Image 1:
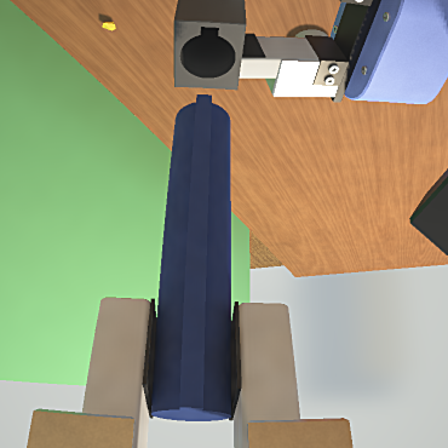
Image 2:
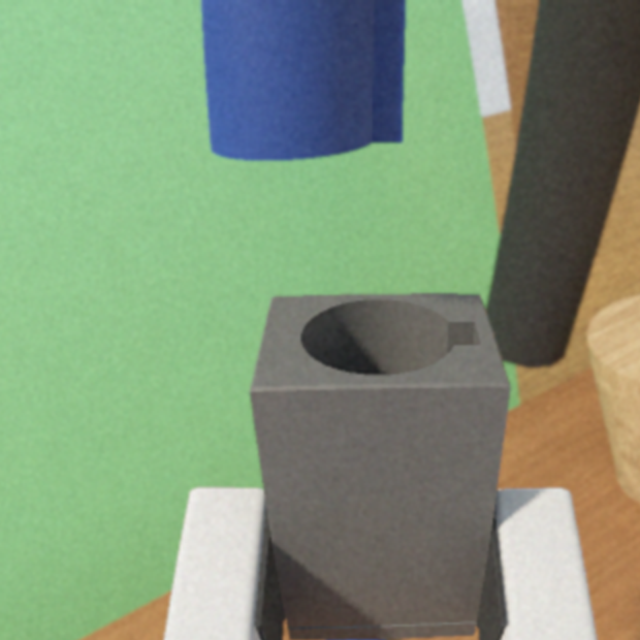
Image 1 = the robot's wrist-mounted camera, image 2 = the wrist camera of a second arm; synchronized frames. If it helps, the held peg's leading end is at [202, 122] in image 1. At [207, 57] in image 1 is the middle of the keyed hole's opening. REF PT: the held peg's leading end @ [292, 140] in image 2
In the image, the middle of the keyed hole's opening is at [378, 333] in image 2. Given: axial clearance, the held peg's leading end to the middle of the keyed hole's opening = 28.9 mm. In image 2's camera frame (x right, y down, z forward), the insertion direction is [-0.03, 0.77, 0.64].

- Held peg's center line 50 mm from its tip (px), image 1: [197, 231]
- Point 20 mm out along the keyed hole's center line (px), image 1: [206, 85]
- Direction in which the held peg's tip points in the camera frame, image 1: [0.00, -0.90, 0.43]
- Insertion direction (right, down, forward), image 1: [0.00, -0.90, 0.43]
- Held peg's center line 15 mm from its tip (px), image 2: [289, 26]
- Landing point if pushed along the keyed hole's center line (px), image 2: [302, 333]
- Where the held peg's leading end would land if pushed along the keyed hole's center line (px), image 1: [205, 77]
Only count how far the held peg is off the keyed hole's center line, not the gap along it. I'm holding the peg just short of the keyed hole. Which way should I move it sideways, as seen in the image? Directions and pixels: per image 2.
Right.
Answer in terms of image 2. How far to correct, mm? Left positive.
-11.0 mm
